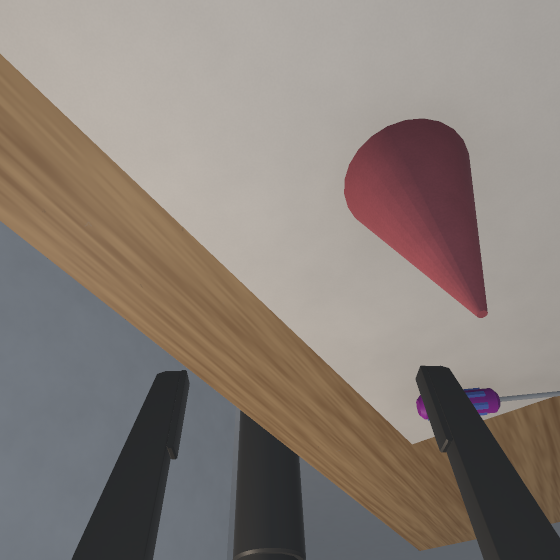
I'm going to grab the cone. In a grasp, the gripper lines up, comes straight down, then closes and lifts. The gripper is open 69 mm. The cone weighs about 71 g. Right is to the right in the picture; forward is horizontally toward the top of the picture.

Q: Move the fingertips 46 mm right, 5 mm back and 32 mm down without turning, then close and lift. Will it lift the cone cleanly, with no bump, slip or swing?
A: No.

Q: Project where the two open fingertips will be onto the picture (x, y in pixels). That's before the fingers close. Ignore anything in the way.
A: (328, 309) and (511, 306)

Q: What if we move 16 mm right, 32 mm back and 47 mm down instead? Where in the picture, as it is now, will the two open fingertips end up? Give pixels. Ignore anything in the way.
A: (250, 330) and (405, 328)

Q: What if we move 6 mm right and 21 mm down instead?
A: (216, 324) and (418, 321)
